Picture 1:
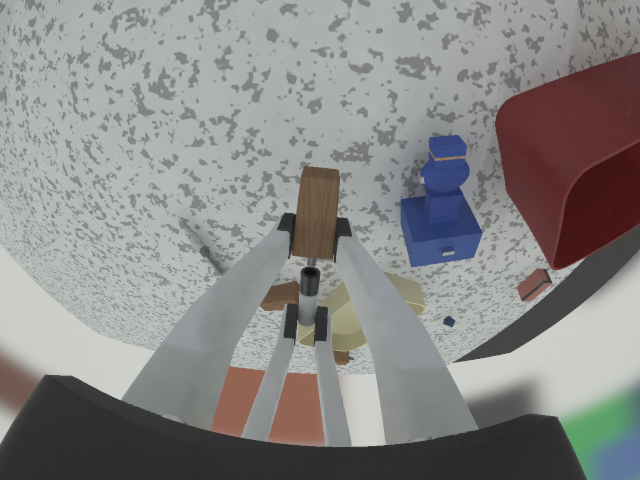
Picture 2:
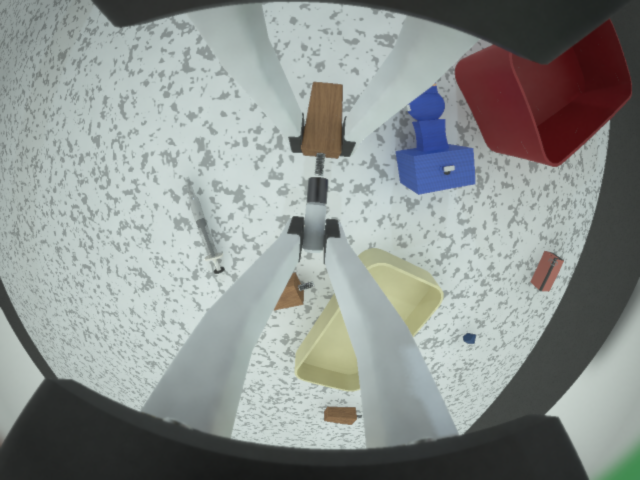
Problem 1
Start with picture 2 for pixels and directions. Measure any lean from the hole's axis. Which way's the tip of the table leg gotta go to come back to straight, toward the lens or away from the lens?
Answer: Toward
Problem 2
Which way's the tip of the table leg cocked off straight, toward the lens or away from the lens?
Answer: Away
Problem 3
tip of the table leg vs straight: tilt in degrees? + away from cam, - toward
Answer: +5°
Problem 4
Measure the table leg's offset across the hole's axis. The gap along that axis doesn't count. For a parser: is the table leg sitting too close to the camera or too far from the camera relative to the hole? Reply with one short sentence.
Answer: It is too far from the camera.
